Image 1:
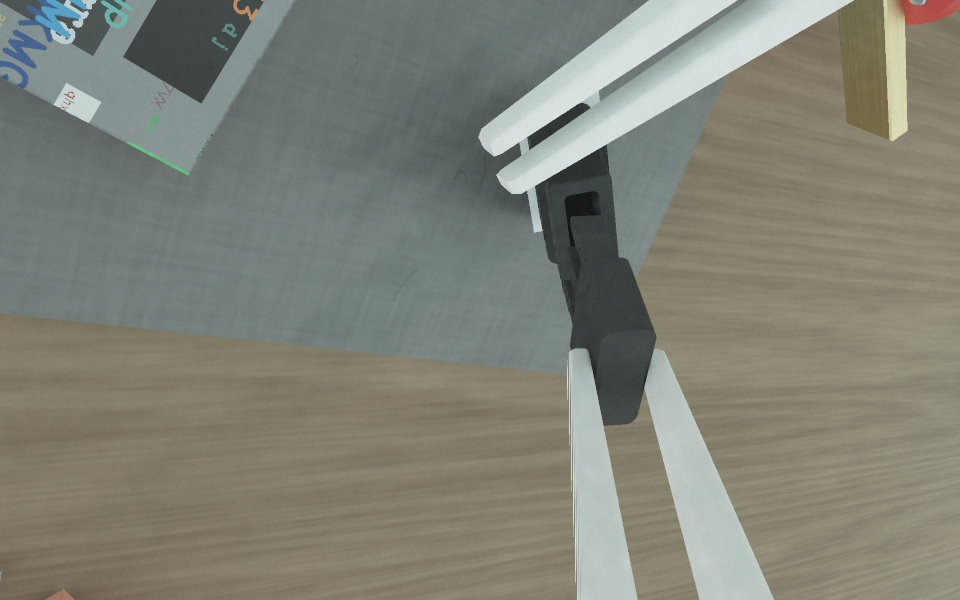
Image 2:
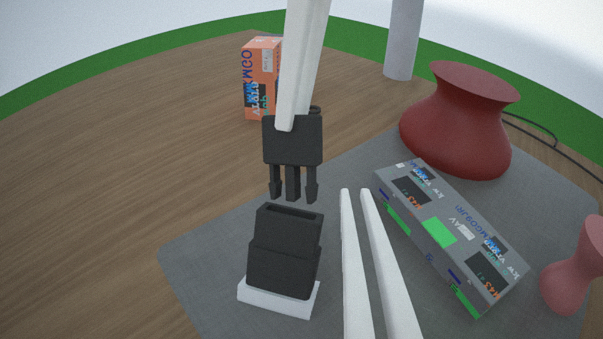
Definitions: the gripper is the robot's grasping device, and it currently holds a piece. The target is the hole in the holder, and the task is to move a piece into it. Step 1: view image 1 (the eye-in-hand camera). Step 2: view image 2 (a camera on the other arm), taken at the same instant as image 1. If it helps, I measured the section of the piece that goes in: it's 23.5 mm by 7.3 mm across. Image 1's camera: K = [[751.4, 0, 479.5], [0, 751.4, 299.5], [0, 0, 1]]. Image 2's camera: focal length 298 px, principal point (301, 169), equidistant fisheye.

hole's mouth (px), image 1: (586, 238)
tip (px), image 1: (581, 252)
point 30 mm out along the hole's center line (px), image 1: (608, 310)
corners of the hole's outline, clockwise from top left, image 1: (563, 196), (598, 190), (607, 277), (575, 283)
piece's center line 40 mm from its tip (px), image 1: (621, 384)
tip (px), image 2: (293, 199)
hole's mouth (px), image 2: (291, 212)
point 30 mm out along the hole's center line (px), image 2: (300, 150)
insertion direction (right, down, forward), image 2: [-0.15, 0.96, 0.22]
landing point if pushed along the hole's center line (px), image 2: (291, 210)
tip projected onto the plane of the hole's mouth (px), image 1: (578, 240)

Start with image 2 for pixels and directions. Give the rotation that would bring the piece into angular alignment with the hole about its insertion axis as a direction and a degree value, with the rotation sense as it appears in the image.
anticlockwise 10 deg

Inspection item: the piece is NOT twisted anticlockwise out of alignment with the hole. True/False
True

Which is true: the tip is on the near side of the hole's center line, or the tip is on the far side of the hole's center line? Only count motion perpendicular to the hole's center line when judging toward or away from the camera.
far side

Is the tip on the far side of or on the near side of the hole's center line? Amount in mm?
far side, 1.9 mm

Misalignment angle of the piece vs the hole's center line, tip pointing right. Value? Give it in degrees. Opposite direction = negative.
10

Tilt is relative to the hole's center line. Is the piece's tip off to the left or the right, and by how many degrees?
The right, 10°

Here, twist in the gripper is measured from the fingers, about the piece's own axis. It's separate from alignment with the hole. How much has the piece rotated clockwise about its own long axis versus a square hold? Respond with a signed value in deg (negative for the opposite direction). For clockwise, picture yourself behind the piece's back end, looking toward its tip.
1

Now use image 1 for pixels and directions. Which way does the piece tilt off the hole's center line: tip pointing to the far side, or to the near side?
near side

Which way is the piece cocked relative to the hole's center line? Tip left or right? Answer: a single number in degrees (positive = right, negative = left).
-1
